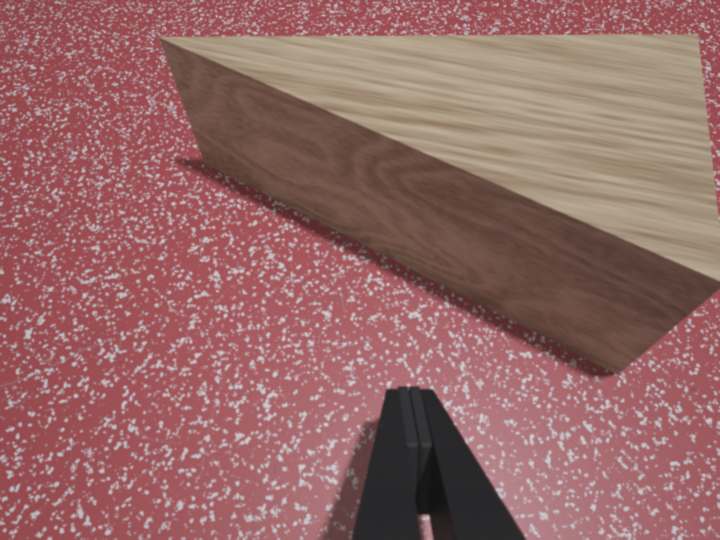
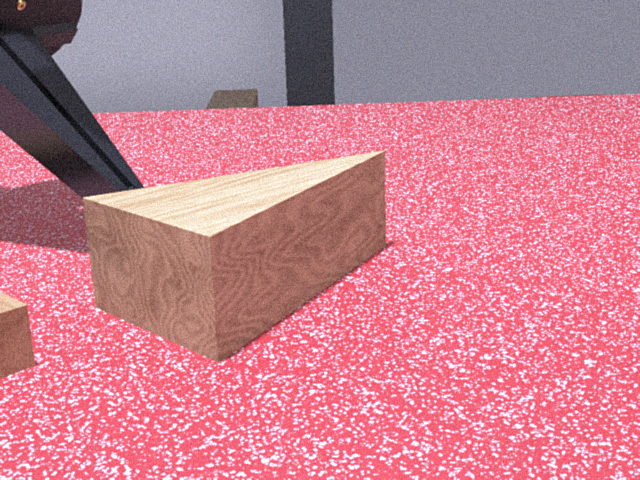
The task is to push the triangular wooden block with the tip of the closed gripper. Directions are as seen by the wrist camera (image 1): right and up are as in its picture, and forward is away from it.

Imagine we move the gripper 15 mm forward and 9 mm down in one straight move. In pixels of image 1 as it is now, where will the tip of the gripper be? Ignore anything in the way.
(401, 438)

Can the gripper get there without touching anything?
No.

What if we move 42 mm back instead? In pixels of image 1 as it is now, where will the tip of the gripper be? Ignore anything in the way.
(438, 512)
